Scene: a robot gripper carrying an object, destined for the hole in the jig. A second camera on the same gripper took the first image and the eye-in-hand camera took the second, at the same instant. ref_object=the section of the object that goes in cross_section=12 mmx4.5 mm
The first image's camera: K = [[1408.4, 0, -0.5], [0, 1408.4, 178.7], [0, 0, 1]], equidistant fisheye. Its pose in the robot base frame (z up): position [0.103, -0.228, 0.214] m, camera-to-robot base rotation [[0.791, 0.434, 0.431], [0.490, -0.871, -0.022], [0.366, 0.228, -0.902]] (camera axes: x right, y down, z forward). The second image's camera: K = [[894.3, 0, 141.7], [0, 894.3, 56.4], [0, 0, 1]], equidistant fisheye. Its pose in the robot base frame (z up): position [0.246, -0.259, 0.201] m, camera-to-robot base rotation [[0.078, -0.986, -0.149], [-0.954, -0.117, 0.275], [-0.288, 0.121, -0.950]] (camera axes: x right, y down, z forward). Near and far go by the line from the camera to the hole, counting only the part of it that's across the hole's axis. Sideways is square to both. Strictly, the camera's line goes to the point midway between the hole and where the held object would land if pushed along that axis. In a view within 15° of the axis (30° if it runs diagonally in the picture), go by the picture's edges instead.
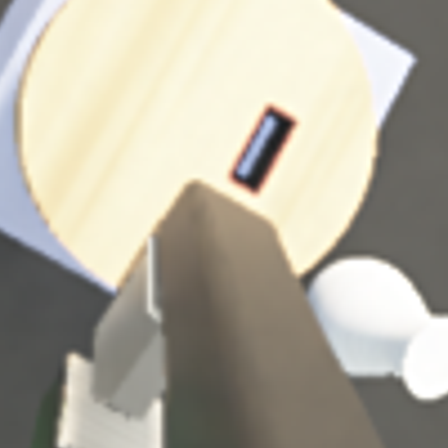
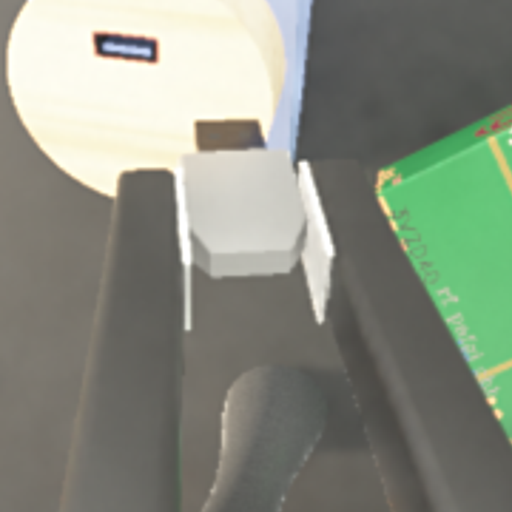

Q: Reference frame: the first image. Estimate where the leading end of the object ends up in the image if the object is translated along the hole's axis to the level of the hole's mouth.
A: (141,248)
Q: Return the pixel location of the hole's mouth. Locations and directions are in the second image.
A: (125,47)
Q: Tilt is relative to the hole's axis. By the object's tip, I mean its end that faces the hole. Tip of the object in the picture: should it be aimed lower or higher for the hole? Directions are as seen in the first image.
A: lower
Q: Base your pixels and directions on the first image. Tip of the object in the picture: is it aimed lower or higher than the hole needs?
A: higher
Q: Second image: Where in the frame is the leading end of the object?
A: (226,128)
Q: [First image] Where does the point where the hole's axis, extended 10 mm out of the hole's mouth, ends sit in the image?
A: (280,152)
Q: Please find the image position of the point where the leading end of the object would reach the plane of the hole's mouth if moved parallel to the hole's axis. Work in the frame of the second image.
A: (237,102)
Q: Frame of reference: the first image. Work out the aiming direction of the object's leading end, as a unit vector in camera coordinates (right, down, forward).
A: [0.10, -0.33, 0.94]
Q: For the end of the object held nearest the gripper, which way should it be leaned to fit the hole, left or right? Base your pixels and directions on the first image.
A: right
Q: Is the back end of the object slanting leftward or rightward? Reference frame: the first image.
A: It slants leftward.
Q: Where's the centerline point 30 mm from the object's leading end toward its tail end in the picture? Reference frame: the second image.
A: (245,235)
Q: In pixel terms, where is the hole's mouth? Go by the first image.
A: (262,149)
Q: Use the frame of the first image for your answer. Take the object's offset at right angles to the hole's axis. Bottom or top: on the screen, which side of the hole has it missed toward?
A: bottom
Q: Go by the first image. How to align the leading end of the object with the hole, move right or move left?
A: Right
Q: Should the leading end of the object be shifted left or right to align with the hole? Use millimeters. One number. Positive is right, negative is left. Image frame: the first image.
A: 18.5
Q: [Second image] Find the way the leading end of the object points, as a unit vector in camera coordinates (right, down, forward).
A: [-0.02, -0.48, 0.88]
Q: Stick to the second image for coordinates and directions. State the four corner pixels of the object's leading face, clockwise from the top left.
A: (193,119), (259,116), (258,137), (193,140)
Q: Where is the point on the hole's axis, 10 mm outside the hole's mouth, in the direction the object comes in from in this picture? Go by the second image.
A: (108,72)
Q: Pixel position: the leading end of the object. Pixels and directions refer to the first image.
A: (152,256)
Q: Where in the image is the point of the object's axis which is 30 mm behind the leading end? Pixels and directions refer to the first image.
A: (151,350)
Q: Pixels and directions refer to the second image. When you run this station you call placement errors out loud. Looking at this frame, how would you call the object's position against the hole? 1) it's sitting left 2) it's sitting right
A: 2
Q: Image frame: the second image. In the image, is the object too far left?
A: No
